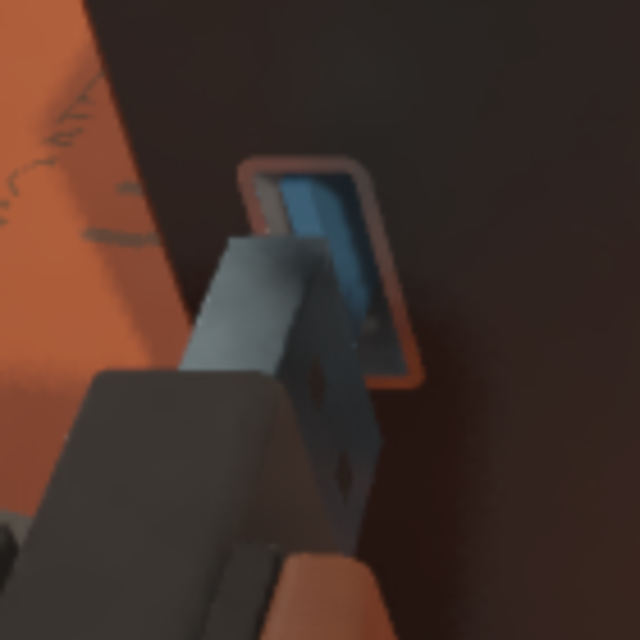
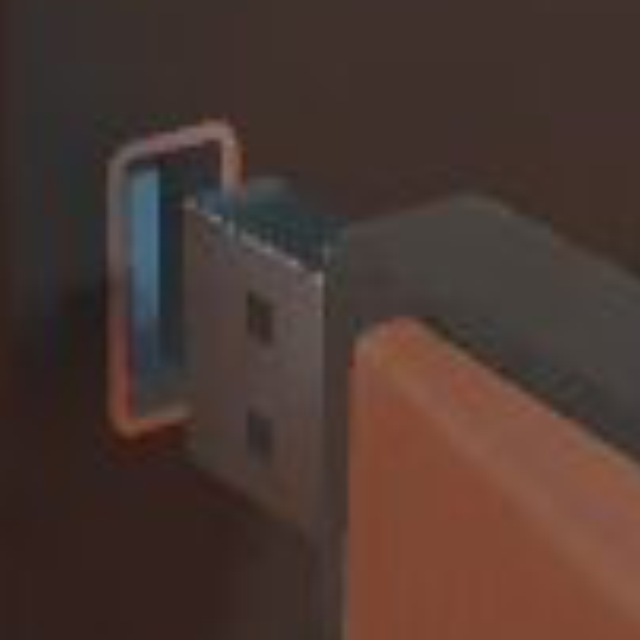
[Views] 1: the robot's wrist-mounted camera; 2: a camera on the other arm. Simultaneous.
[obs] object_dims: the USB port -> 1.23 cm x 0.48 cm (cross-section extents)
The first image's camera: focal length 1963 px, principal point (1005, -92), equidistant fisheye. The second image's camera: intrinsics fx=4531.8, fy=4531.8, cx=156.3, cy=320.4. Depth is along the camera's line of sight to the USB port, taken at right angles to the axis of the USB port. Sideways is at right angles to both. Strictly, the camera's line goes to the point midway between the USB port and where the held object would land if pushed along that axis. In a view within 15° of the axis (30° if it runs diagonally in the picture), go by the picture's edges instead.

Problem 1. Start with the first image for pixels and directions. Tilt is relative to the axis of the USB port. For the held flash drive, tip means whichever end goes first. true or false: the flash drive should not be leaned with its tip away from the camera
true

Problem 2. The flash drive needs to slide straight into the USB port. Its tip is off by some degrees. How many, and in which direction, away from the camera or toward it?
3 degrees, away from the camera.

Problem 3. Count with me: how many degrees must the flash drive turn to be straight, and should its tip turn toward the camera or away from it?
3 degrees, toward the camera.
